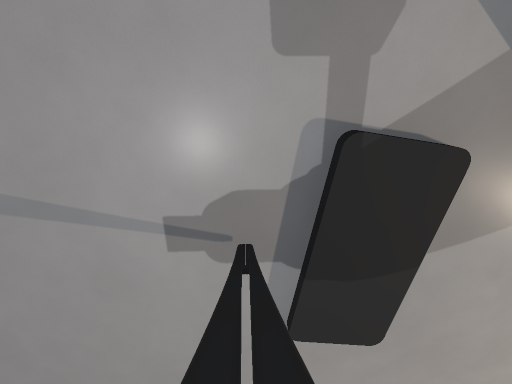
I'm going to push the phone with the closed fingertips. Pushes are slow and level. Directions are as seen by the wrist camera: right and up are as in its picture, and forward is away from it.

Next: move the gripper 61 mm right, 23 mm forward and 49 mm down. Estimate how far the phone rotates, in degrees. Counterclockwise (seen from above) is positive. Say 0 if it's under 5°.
21

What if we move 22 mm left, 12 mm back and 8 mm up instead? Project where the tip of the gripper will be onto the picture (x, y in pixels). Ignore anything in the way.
(206, 237)

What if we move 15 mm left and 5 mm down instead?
(222, 253)
